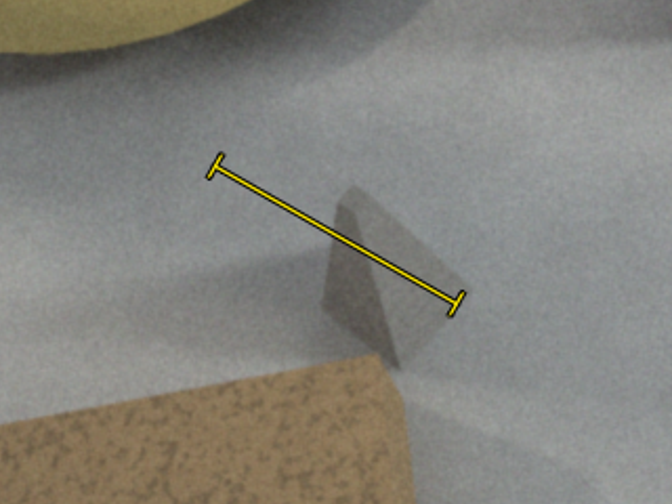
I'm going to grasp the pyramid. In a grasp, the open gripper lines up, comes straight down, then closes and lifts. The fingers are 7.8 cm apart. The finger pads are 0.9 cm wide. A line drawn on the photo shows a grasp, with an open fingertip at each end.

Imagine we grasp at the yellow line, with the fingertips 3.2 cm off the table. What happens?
It's held firmly, and lifts cleanly.
